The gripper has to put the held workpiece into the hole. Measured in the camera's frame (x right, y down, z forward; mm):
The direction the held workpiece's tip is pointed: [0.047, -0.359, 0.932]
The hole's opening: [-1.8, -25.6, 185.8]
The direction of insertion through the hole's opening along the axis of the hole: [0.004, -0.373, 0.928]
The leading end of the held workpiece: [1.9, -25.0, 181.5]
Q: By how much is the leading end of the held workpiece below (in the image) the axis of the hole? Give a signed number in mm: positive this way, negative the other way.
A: -1.0

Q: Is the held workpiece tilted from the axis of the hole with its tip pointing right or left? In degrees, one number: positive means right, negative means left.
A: 2.5

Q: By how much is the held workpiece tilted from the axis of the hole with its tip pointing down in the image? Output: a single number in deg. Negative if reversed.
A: 0.9

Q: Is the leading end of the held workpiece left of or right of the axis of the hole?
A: Right
